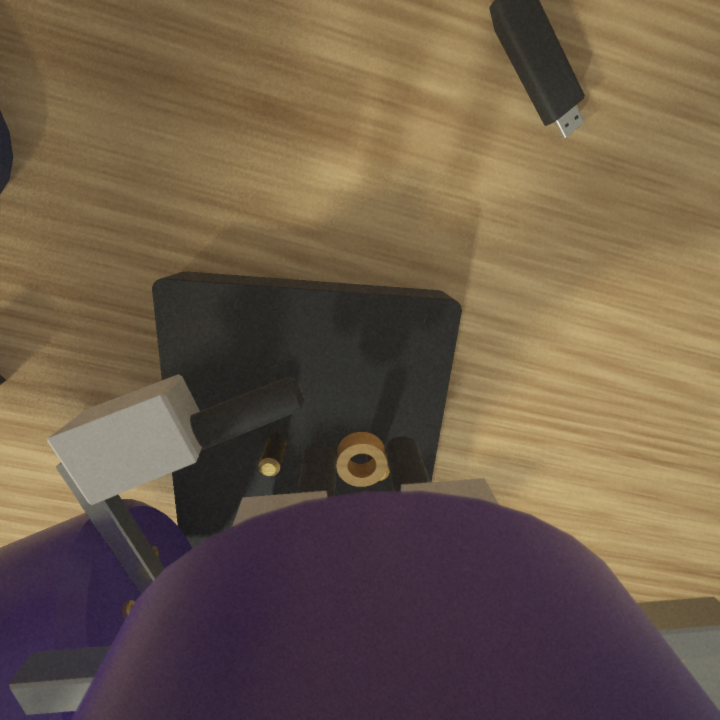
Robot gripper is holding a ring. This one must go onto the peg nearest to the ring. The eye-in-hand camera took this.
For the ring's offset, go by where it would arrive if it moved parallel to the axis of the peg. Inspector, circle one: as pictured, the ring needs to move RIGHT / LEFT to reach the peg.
Right

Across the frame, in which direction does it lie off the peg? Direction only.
left

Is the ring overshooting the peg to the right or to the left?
left

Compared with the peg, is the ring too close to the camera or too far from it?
Too close

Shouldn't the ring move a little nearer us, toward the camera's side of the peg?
No

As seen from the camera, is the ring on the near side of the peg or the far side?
near
